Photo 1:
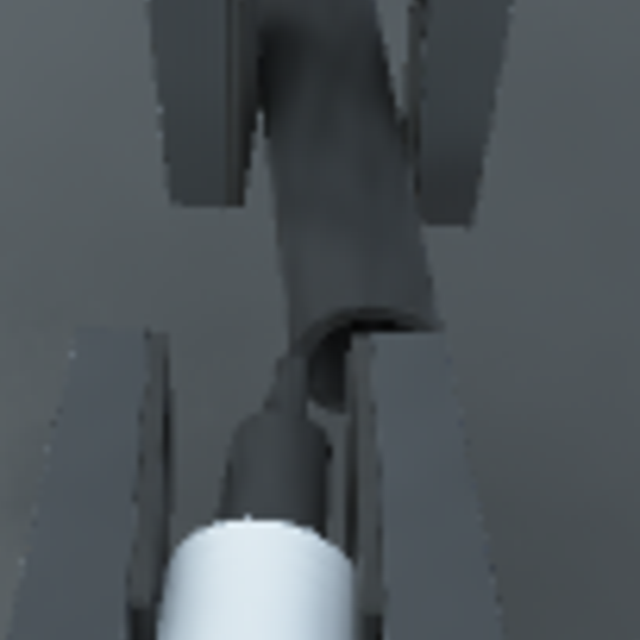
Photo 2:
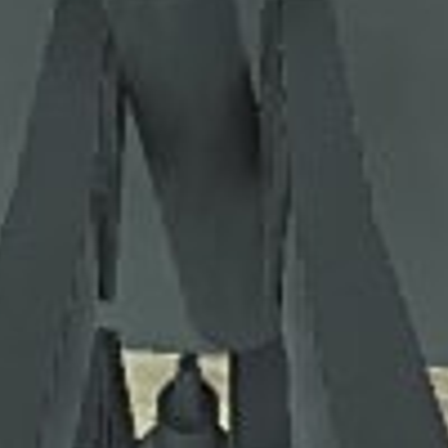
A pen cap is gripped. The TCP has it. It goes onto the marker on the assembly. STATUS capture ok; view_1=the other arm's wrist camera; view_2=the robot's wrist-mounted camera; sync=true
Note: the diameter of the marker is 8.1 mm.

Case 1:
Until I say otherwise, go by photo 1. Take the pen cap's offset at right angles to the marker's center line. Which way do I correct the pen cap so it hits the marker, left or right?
left
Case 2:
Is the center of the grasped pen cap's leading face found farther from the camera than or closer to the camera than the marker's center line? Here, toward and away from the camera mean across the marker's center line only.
farther
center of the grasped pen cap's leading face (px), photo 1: (369, 362)
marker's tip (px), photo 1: (291, 366)
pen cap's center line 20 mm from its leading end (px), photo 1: (343, 196)
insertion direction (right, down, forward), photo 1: [-0.11, 0.52, -0.85]
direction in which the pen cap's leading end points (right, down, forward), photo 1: [0.06, 0.52, -0.85]
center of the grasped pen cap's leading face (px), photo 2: (241, 302)
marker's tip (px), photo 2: (188, 361)
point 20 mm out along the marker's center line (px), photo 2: (190, 246)
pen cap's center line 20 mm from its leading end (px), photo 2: (213, 184)
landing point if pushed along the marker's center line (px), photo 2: (239, 329)
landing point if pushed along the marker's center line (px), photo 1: (365, 410)
